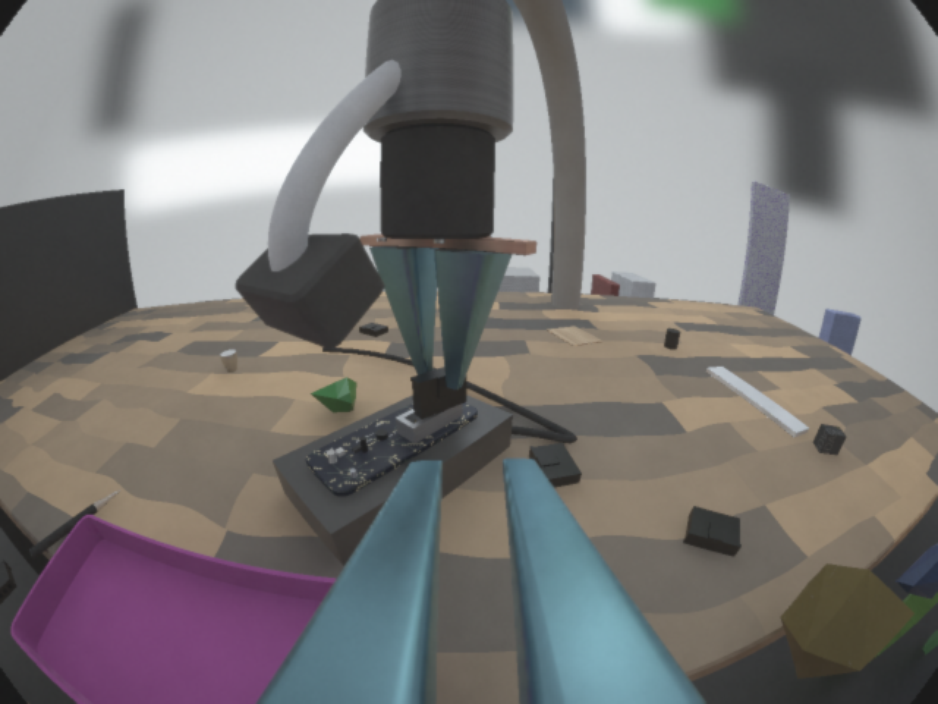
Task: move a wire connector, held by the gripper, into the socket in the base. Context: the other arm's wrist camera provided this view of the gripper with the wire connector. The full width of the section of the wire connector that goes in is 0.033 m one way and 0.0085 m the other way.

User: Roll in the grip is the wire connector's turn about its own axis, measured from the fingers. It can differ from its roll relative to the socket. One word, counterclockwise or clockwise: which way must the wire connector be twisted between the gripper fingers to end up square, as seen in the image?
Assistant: counterclockwise

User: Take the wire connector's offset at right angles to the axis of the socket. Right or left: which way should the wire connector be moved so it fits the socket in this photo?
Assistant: left

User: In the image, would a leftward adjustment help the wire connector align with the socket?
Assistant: Yes

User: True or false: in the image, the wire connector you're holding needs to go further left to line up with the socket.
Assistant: True

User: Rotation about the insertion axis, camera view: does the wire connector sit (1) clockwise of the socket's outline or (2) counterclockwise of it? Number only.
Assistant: 1

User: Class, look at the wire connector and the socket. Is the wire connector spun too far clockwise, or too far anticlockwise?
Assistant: clockwise
